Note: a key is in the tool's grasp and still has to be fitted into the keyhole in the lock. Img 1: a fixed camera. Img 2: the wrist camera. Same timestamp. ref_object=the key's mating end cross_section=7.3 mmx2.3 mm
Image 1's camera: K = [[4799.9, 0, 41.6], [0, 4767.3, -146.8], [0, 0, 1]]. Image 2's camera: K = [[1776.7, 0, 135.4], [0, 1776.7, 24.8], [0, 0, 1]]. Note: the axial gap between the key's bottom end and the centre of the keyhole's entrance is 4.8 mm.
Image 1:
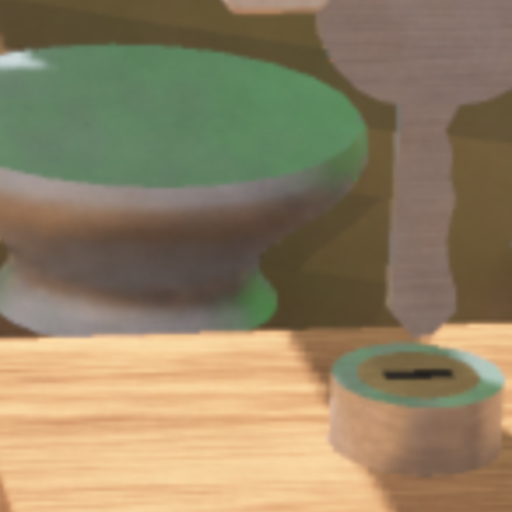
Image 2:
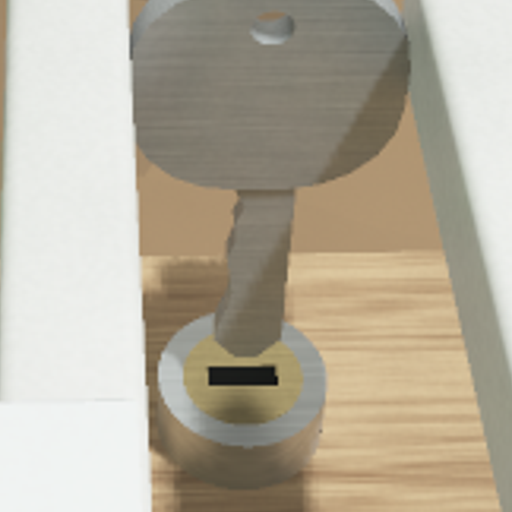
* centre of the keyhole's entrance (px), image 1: x=418, y=374
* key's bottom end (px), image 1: x=420, y=333
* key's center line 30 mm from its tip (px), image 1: x=434, y=70
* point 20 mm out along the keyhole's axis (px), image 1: x=427, y=201
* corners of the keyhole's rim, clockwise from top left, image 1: x=381, y=371, x=449, y=369, x=455, y=378, x=386, y=380
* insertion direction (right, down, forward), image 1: [-0.03, 0.96, 0.27]
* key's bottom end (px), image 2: x=244, y=349
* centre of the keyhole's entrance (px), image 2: x=242, y=376
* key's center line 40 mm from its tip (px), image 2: x=266, y=78
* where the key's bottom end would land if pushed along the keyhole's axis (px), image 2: x=242, y=377
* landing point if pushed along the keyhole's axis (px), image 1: x=418, y=374
